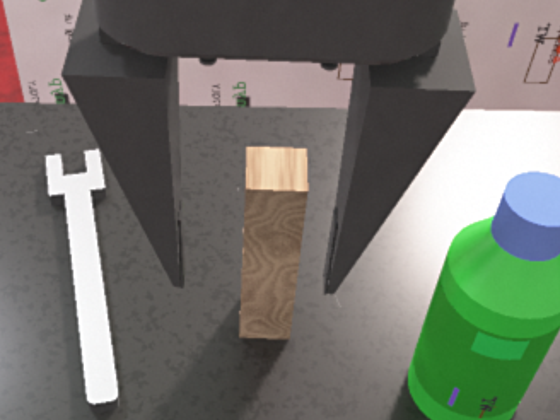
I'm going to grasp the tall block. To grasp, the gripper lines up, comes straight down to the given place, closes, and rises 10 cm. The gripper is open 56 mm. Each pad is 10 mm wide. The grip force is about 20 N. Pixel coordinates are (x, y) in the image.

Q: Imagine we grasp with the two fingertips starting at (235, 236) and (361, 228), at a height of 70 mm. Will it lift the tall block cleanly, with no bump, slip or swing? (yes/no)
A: yes
